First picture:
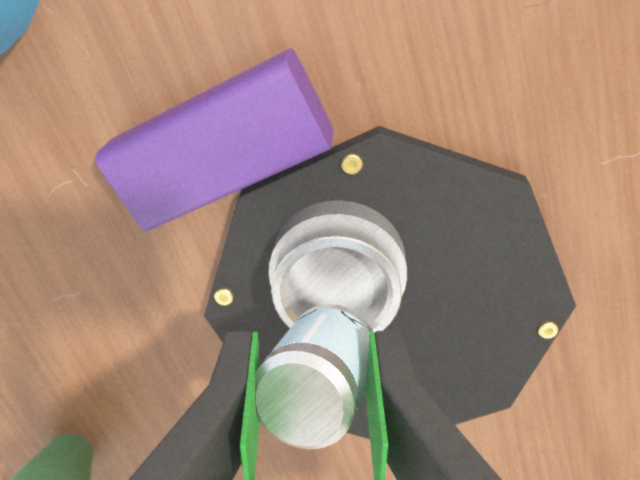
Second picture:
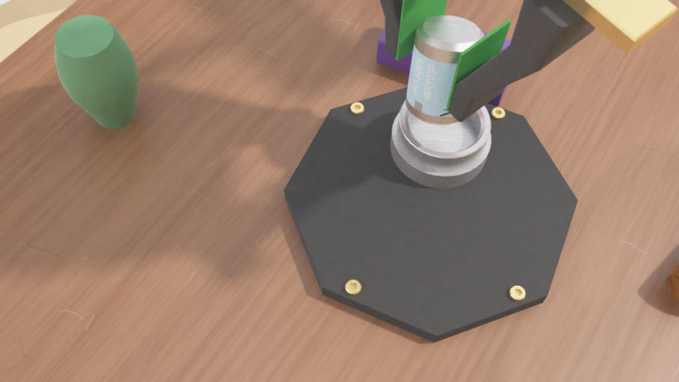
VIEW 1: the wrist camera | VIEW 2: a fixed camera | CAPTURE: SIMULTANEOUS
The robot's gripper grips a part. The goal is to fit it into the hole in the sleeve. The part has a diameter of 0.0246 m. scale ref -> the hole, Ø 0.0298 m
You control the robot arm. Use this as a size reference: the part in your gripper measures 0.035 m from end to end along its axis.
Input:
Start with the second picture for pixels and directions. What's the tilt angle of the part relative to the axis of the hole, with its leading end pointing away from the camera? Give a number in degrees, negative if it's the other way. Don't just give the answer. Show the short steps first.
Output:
Leading end at (436, 109)
30 mm back along its center line: (449, 40)
If it were straight, that would be at (447, 56)
The difference has a component of 19.0 px away from the camera
At about 2.09 px/mm, that's 19.0 / 2.09 = 9.1 mm
Its rear end leans asin(9.1 / 30) = 18° that way, so its leading end points towards the camera
So: -18

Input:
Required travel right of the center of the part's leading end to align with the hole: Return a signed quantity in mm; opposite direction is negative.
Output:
4.2

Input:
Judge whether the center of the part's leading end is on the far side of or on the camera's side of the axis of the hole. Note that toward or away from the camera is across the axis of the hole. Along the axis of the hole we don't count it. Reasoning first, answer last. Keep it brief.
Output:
The second picture: leading end at (436, 109), hole at (445, 119)
The first picture: leading end at (335, 343), hole at (336, 294)
Let g be the gap along the axis, d the offset away from the second picture's camera, and s the offset to the right in the second picture
s ≈ -4.2 mm
In the second picture it looks 3.1 mm out along the axis: 0.62 g + 0.78 d + 0.01 s = 3.1
In the first picture it looks 13.4 mm out along the axis: 0.55 g - 0.64 d - 0.53 s = 13.4
Solving: g = 13.0 mm, d = -6.3 mm
So: camera's side
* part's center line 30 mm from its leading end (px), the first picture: (304, 395)
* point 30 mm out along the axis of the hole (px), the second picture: (456, 70)
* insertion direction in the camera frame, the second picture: [-0.02, 0.52, 0.85]
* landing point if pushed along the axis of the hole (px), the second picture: (432, 129)
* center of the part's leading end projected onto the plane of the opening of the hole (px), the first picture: (337, 316)

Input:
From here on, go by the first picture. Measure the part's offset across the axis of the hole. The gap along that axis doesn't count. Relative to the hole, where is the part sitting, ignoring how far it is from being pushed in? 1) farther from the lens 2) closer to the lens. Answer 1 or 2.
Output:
1
